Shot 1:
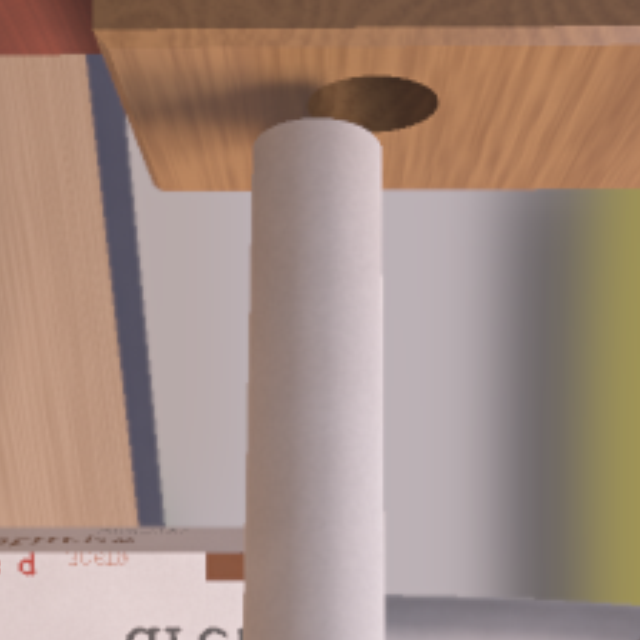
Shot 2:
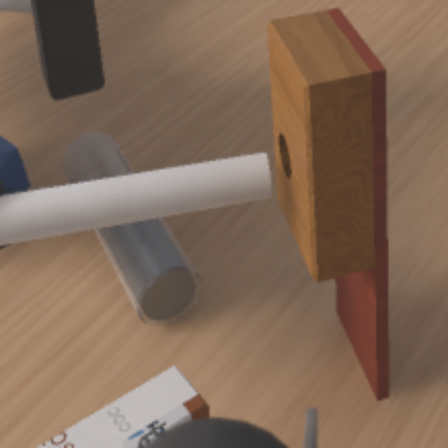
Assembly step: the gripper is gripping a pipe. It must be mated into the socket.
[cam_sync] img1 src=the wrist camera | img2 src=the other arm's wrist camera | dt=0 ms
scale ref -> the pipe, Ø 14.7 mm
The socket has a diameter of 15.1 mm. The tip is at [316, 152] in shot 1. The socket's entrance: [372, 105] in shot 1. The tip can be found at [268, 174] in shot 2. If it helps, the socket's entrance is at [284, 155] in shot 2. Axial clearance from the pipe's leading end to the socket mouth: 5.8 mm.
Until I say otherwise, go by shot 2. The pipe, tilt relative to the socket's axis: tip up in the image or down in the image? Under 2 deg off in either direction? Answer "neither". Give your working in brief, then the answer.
Tip at [268, 174]
50 mm back along its center line: [111, 201]
If it were straight, that would be at [112, 211]
The difference has a component of 9.7 px up in the image
At about 3.28 px/mm, that's 9.7 / 3.28 = 3.0 mm
Its tail end leans asin(3.0 / 50) = 3° that way, so its tip points down in the image
So: Down
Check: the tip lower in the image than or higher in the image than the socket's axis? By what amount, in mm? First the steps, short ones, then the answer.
Tip at [268, 174], socket at [284, 155]
Gap along the axis ≈ 5.8 mm
Pushed straight in, it lands at [285, 170]
Its miss has a component of 14.9 px down in the image
Scale that way ≈ 3.12 px/mm
Offset = 14.9 / 3.12 = 4.8 mm
So: 4.8 mm lower
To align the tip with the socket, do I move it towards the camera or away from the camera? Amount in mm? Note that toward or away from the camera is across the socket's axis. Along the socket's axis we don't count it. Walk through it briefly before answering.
Shot 2: tip at [268, 174], socket at [284, 155]
Shot 1: tip at [316, 152], socket at [372, 105]
Let g be the gap along the axis, d the offset away from shot 2's camera, and s the offset downward in shot 2
s ≈ 4.8 mm
In shot 2 it looks 6.5 mm out along the axis: 0.98 g + 0.2 d = 6.5
In shot 1 it looks -6.4 mm across the axis (right is positive): -0.55 d - 0.83 s = -6.4
Solving: g = 5.7 mm, d = 4.4 mm
So: 4.4 mm towards
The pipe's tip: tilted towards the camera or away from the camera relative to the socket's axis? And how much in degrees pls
5 deg towards
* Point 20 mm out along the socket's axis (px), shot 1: [373, 275]
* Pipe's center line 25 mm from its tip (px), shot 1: [315, 361]
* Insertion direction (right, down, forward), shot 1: [0.00, -0.99, 0.11]
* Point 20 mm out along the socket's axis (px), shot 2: [224, 169]
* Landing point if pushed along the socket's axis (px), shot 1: [316, 103]
